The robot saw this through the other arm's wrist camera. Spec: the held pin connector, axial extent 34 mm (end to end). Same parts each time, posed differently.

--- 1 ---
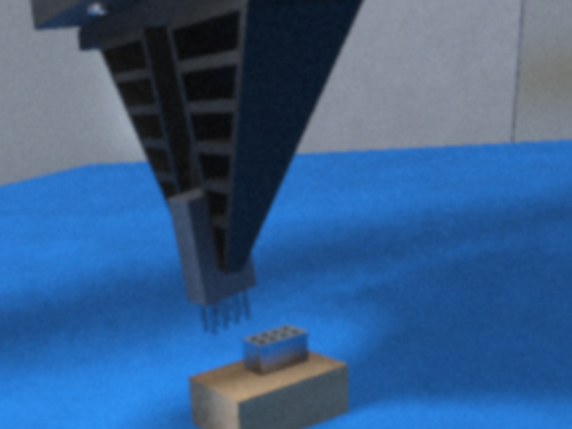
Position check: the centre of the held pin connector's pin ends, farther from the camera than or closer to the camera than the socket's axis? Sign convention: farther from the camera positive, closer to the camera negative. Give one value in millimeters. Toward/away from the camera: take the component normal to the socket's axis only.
-9.0
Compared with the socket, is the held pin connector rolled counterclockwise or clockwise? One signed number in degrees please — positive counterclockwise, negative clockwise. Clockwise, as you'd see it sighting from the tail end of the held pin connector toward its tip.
1
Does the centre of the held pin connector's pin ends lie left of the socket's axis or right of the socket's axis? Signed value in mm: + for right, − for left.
-11.7
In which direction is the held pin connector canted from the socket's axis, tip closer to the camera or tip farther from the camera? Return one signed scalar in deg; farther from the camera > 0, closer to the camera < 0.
4

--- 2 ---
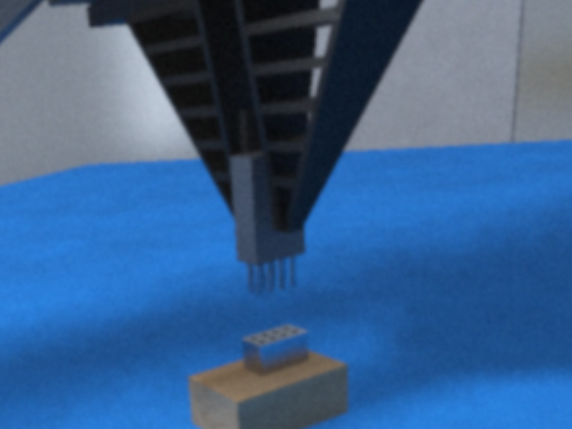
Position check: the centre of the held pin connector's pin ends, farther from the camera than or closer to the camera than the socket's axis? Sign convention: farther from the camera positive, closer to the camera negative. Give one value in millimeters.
0.0
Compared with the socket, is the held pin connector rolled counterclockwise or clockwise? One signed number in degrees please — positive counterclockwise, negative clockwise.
0
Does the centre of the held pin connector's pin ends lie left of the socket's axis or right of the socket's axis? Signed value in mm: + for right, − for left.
0.0
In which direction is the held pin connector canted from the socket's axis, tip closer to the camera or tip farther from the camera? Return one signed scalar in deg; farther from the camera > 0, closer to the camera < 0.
0

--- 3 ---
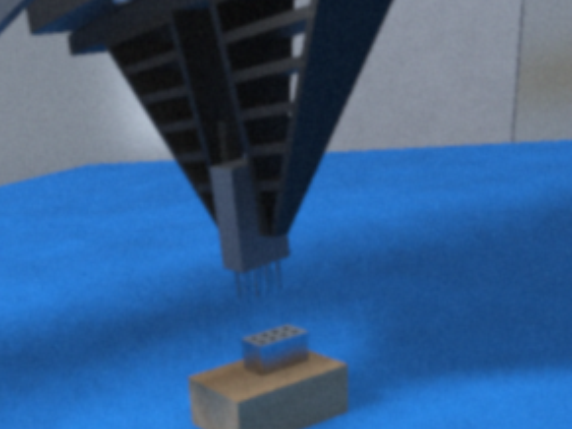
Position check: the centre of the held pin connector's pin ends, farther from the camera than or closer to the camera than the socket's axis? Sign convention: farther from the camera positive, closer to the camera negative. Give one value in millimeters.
2.2
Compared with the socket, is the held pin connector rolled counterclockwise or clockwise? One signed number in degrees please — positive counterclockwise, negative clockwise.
2
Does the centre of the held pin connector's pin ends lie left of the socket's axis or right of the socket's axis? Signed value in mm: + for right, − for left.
-3.2
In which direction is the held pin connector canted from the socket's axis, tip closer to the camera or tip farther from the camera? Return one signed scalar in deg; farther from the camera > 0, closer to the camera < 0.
3

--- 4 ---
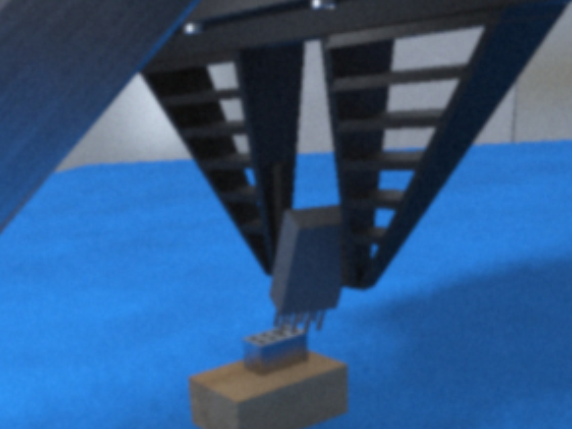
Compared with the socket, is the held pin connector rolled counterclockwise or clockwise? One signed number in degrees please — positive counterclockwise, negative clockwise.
-17
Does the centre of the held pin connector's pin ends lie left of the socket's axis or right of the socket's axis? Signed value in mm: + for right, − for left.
5.6
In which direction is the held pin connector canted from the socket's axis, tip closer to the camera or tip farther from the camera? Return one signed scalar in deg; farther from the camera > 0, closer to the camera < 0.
22

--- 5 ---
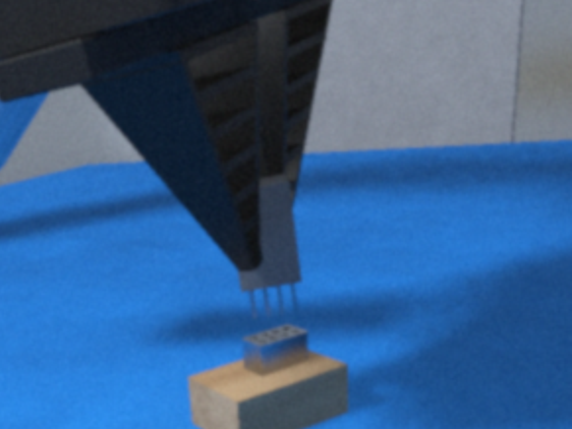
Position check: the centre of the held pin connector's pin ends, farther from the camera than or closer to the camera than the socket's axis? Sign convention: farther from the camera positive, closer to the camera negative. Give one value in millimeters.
2.1
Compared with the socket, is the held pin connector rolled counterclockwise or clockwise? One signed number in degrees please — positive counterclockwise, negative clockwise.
-36
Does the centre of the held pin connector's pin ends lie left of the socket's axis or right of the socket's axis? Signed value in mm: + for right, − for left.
0.4
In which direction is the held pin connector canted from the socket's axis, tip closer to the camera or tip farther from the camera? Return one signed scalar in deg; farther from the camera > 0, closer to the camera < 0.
4

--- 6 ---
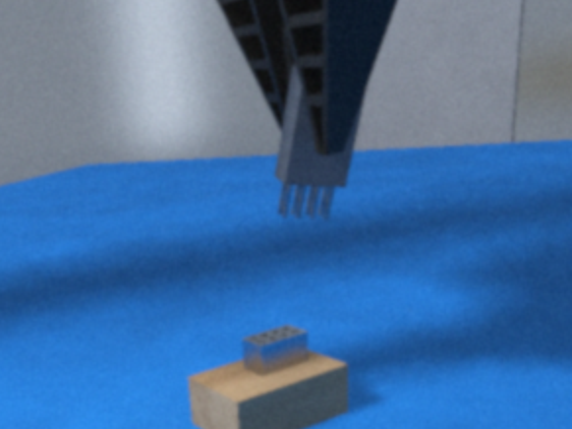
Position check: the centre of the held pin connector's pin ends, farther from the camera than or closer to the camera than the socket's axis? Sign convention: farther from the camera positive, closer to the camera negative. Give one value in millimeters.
2.1
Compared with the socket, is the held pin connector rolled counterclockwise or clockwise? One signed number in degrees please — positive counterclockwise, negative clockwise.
-21
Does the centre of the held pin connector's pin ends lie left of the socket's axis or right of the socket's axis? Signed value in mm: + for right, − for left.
8.0
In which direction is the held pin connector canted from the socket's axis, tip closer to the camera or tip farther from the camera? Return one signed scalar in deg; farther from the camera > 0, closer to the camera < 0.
4

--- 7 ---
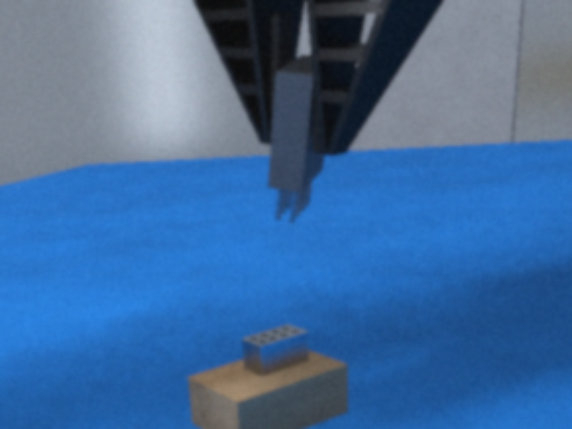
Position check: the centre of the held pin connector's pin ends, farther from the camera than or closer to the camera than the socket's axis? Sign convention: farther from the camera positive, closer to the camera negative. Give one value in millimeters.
-1.0
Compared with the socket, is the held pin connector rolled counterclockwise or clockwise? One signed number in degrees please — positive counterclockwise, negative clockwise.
31
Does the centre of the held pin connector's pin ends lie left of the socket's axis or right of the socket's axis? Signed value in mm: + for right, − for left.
5.6
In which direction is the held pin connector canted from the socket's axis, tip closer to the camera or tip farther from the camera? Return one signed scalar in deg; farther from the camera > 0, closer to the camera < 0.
14
